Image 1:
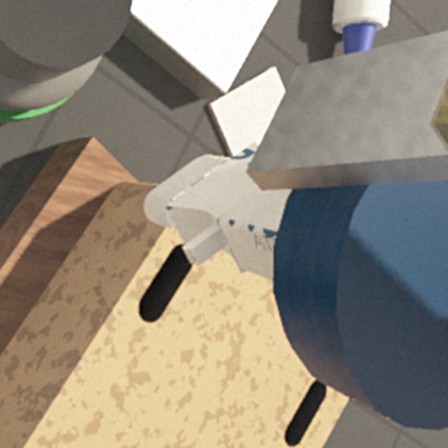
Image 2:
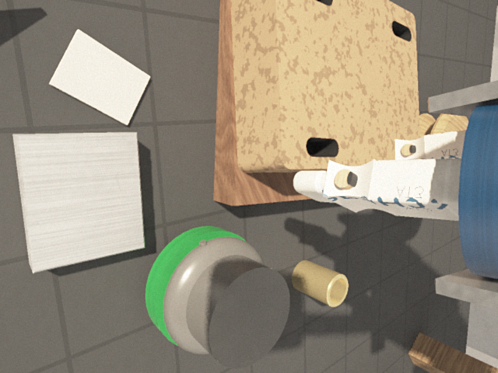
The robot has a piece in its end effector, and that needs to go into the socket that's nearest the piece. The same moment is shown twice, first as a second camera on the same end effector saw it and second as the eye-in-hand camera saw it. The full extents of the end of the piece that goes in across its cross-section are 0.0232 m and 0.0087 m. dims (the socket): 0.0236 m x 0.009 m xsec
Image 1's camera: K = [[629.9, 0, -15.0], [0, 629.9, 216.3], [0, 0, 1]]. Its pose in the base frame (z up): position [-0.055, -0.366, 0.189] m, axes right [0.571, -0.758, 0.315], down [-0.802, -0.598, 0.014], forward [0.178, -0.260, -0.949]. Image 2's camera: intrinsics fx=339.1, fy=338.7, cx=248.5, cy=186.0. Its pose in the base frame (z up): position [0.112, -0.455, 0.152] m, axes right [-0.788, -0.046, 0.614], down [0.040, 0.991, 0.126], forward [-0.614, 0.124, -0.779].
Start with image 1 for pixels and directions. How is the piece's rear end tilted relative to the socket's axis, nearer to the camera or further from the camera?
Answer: nearer

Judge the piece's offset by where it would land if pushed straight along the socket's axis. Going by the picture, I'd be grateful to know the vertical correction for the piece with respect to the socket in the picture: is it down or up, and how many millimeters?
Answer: Down, 24 mm

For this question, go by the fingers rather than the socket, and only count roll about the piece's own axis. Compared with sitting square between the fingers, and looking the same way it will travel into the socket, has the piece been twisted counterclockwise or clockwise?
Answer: clockwise

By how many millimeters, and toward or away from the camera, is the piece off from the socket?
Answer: 7 mm toward the camera.

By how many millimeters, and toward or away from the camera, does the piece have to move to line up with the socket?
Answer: 7 mm away from the camera.

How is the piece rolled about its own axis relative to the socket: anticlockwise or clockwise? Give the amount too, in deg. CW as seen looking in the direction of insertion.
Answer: clockwise, 18 degrees

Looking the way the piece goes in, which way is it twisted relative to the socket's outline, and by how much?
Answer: Clockwise, 18°

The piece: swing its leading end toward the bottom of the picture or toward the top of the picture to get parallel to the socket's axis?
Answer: down

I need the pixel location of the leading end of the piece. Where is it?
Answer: [180, 188]

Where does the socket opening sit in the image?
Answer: [166, 283]

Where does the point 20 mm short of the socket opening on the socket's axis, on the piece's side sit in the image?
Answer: [225, 299]

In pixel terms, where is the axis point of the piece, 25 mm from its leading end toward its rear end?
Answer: [251, 204]

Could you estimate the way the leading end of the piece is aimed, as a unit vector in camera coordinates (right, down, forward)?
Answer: [-0.31, -0.17, 0.94]

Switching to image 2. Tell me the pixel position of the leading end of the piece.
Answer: [309, 186]

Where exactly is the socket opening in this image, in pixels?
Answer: [323, 147]

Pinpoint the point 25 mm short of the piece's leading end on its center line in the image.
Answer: [366, 188]

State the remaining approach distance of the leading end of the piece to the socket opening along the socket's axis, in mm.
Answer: 7 mm

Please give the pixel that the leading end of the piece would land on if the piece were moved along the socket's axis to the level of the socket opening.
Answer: [297, 187]

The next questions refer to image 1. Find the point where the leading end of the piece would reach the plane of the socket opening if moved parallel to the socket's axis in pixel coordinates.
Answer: [162, 187]
